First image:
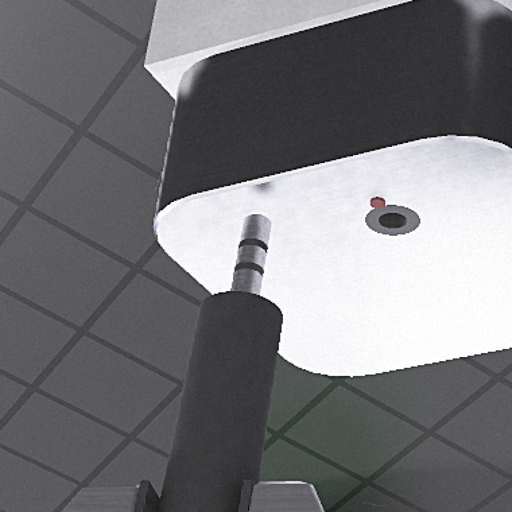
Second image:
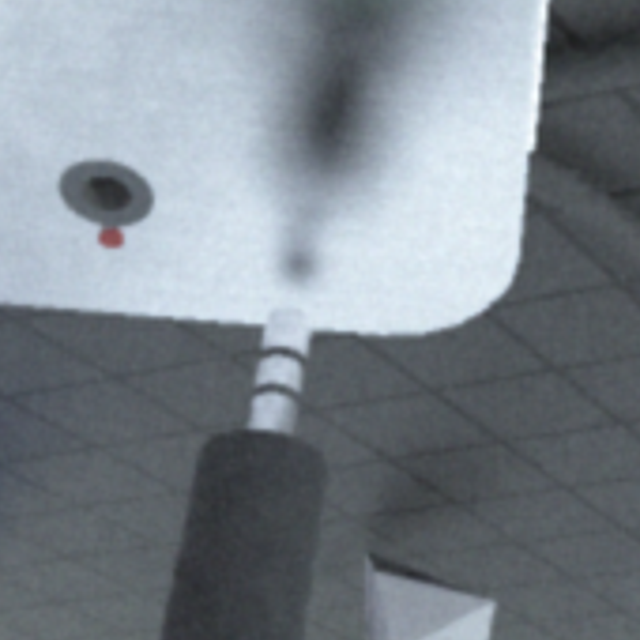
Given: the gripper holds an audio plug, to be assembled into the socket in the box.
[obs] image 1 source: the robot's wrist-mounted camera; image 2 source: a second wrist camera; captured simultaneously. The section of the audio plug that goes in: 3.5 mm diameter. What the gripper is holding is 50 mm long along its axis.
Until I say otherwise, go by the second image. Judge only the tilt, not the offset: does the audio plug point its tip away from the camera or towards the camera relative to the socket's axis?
towards

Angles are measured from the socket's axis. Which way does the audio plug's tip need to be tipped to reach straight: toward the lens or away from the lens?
Away from the lens, by 4°.

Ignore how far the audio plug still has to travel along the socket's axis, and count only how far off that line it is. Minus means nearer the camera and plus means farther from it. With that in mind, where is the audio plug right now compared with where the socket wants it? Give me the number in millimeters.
+6 mm
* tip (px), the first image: (258, 219)
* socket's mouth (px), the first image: (392, 220)
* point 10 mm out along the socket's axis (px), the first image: (390, 287)
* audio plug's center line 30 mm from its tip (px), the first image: (219, 439)
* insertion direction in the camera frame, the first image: [-0.03, -0.80, 0.60]
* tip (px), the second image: (290, 316)
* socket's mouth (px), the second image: (106, 193)
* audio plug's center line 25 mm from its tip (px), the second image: (240, 597)
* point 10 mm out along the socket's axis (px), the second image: (76, 289)
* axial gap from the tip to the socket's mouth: 2 mm
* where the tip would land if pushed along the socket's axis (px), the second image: (294, 294)
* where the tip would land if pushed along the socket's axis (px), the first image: (259, 204)

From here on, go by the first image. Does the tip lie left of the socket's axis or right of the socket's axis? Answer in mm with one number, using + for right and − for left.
-17

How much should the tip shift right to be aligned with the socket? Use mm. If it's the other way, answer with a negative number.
17

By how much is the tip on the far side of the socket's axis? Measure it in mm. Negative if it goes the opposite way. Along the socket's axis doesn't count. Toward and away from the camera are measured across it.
-2

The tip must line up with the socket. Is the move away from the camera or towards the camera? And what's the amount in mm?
away, 2 mm
